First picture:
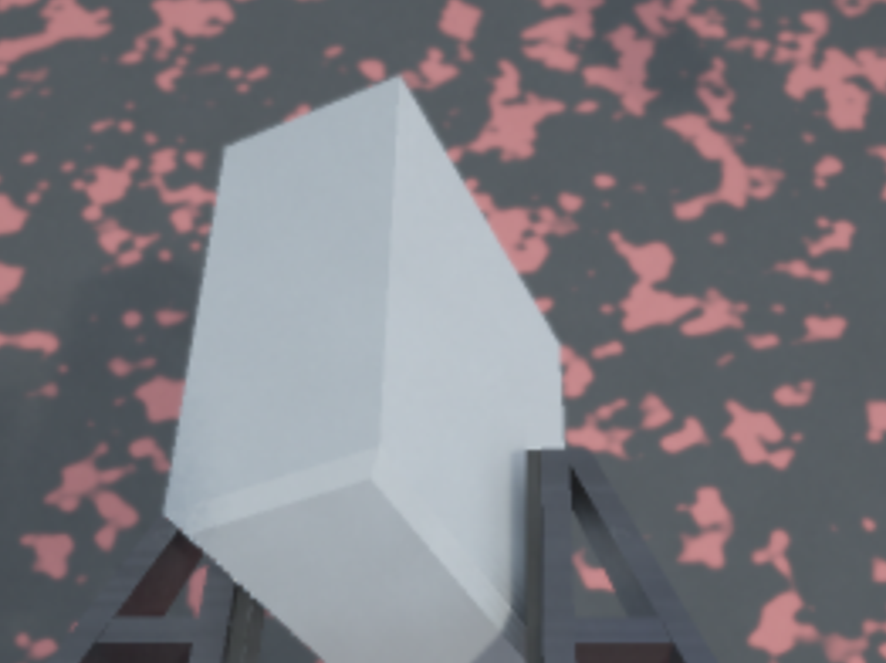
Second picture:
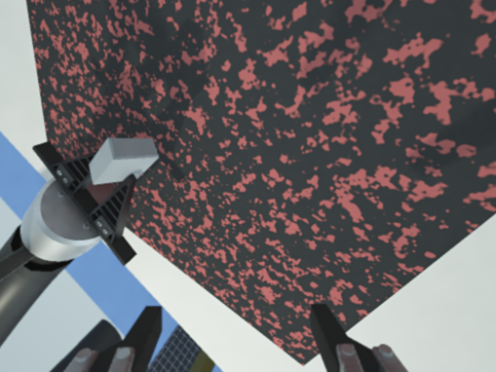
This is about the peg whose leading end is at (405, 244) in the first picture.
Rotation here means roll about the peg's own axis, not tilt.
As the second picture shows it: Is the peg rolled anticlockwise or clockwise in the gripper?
Clockwise

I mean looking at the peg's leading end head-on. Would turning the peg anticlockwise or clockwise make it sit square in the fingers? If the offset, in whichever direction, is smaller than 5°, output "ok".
Anticlockwise

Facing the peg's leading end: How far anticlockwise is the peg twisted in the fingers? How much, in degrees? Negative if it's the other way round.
-23.8

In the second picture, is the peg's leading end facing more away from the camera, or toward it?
Toward
